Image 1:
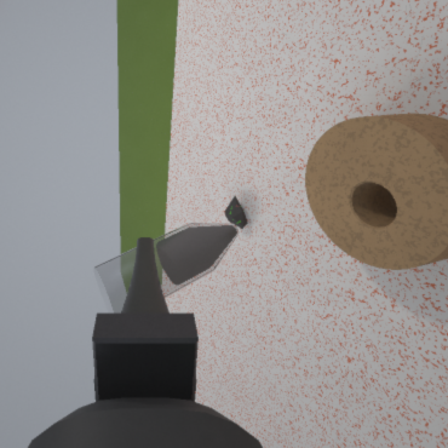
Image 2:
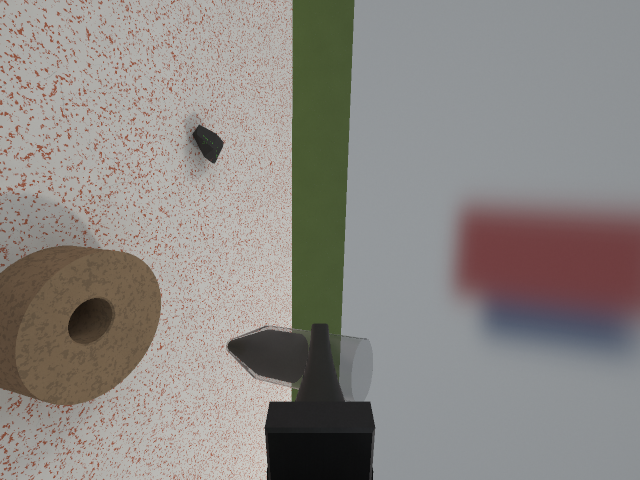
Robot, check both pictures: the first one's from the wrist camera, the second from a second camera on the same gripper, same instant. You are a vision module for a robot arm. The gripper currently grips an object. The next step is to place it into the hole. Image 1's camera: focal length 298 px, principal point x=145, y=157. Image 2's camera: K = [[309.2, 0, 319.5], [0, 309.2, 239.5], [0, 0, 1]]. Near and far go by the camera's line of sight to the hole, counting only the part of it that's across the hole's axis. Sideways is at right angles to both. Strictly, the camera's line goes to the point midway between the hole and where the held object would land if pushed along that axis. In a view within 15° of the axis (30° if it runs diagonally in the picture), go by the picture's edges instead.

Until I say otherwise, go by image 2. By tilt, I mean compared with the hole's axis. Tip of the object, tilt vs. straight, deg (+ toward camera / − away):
-14°
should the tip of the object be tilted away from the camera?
no
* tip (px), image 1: x=234, y=229
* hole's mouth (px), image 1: x=371, y=204
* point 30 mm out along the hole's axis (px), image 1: x=331, y=212
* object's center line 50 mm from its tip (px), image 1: x=149, y=272
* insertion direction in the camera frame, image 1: [0.96, -0.09, 0.27]
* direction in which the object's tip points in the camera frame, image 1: [0.88, -0.30, 0.37]
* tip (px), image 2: x=230, y=345
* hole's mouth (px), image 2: x=93, y=320
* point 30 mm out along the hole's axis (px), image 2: x=133, y=329
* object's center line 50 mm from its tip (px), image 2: x=316, y=361
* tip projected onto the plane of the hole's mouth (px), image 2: x=94, y=318
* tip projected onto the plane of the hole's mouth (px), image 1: x=369, y=205
